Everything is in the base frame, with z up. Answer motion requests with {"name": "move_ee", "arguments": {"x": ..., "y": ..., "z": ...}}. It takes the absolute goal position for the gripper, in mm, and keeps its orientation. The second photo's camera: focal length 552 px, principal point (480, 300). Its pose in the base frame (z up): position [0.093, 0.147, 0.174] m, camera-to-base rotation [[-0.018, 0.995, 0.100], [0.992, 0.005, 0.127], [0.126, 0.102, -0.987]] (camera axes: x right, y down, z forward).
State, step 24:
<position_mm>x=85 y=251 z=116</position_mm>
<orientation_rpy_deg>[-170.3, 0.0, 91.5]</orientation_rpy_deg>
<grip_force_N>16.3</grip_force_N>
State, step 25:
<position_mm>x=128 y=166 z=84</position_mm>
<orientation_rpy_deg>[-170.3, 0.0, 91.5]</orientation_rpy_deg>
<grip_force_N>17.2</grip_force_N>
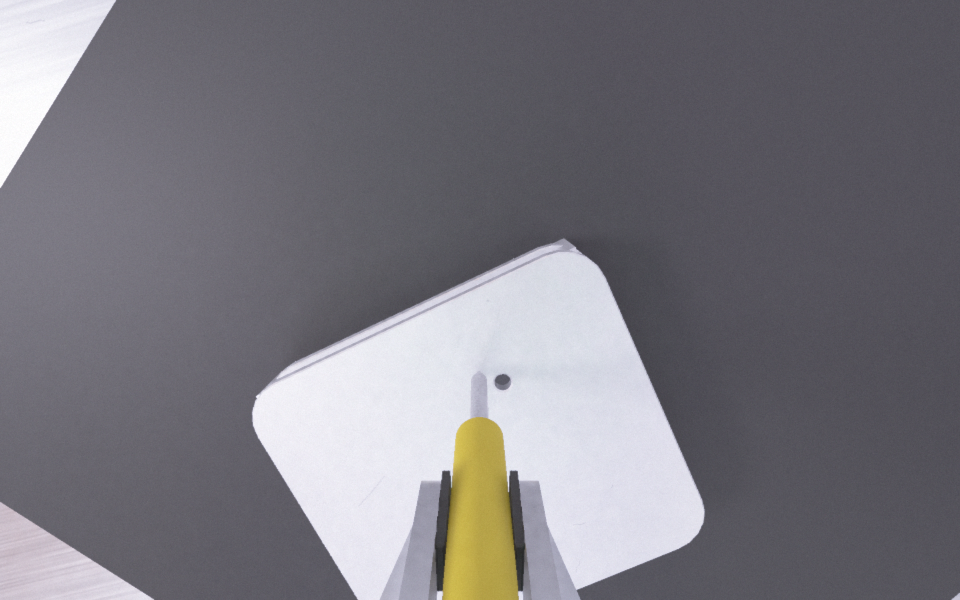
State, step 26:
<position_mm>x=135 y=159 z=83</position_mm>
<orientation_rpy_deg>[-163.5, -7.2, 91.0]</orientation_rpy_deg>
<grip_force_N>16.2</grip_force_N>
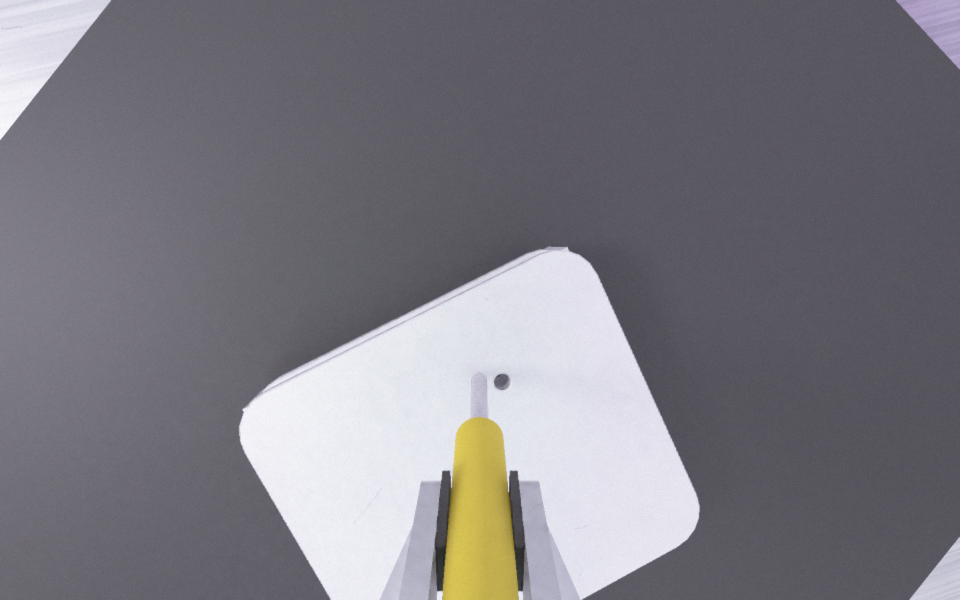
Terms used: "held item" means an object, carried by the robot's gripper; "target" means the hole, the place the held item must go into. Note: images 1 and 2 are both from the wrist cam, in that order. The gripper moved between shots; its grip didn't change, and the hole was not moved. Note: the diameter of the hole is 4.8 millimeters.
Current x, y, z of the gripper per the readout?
x=135 y=159 z=83
